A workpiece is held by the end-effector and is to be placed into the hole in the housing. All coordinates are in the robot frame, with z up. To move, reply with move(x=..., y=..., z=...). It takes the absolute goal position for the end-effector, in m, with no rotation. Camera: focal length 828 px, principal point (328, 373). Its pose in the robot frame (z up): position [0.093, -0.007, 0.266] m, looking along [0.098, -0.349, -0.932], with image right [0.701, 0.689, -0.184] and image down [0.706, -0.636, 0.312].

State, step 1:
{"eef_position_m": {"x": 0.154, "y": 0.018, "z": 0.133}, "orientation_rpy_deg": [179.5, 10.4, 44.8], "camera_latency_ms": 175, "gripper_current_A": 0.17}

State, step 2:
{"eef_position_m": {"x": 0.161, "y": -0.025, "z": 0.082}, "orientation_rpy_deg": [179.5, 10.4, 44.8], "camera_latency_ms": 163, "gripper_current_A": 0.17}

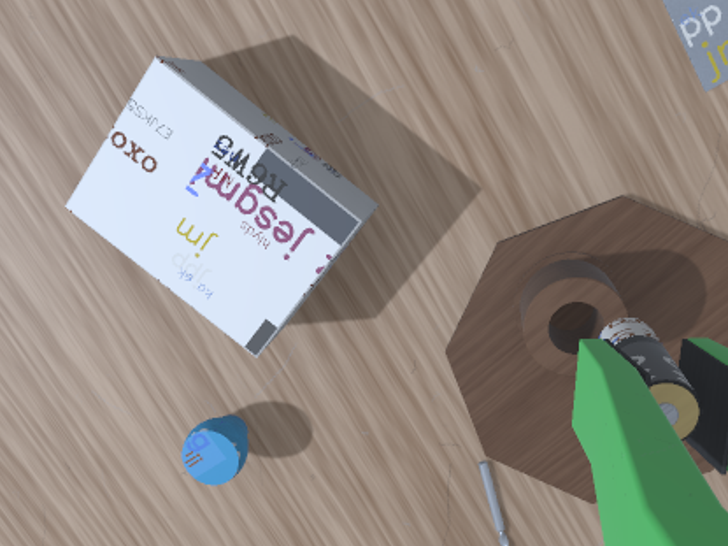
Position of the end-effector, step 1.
{"x": 0.154, "y": 0.018, "z": 0.133}
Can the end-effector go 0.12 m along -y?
move(x=0.161, y=-0.145, z=0.082)
